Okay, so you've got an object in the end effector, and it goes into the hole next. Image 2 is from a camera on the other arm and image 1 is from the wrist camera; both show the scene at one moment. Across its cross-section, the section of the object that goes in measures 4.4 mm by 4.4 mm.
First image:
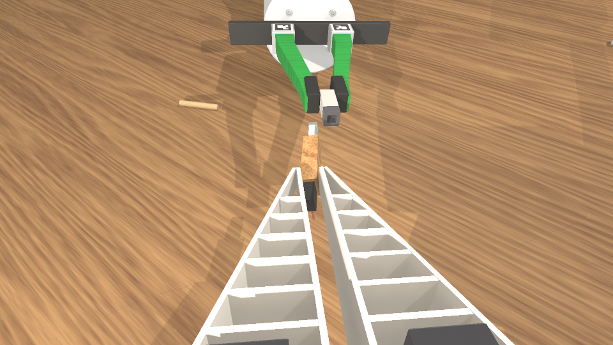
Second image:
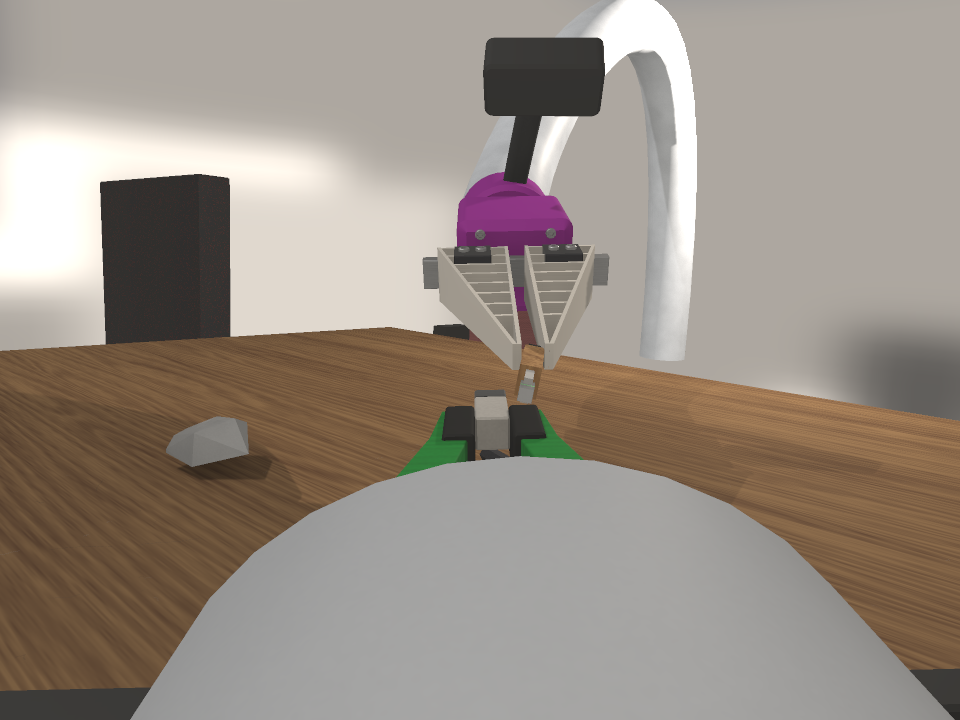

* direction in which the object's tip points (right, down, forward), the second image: [-0.12, 0.24, -0.96]
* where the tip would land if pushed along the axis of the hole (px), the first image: x=312, y=118
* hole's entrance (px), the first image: x=331, y=119
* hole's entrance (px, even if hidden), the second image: x=490, y=404
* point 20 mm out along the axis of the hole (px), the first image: x=337, y=142
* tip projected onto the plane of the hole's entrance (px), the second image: x=527, y=401

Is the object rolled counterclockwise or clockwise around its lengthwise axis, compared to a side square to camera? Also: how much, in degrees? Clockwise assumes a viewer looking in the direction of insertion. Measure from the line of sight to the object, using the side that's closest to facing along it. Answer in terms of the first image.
Can't tell exactly from this view: probably between 5° clockwise and 30° counterclockwise. A closer look or another angle would help.
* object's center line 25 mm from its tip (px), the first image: x=311, y=157

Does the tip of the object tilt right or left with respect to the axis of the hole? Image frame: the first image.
right

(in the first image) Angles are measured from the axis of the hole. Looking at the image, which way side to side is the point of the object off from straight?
Right
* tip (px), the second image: x=525, y=395

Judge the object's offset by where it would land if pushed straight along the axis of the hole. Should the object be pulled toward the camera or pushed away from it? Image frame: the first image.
pushed
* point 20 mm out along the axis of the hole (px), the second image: x=488, y=384
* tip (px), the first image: x=313, y=125

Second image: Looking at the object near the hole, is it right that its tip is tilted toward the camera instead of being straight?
Yes

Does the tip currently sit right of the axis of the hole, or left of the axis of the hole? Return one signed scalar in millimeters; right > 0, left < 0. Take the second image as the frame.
10.5

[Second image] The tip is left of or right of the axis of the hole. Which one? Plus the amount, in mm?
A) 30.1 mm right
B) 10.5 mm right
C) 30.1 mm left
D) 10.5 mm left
B
